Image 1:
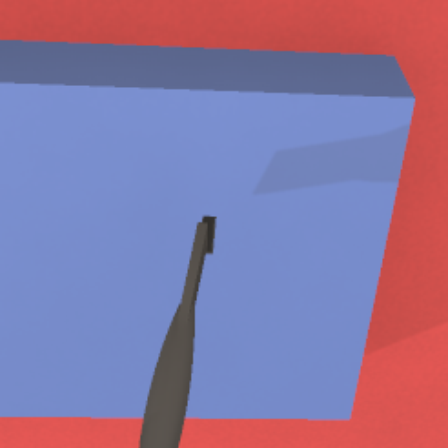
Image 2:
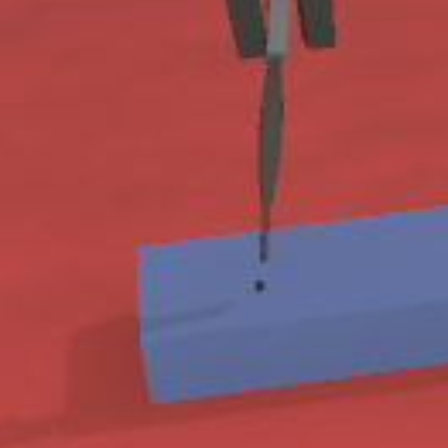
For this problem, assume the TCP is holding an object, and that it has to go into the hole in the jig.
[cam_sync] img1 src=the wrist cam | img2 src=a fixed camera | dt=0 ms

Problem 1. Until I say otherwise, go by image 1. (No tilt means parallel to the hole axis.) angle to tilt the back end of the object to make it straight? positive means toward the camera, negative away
+25°

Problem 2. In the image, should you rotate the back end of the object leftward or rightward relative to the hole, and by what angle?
Rightward, 17°

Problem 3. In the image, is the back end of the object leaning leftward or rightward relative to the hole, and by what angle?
Leftward, 17°

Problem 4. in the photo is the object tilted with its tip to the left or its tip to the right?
right

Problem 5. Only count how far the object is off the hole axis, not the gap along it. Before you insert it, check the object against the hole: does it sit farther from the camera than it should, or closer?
Closer

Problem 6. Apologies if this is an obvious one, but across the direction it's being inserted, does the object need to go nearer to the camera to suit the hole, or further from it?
further
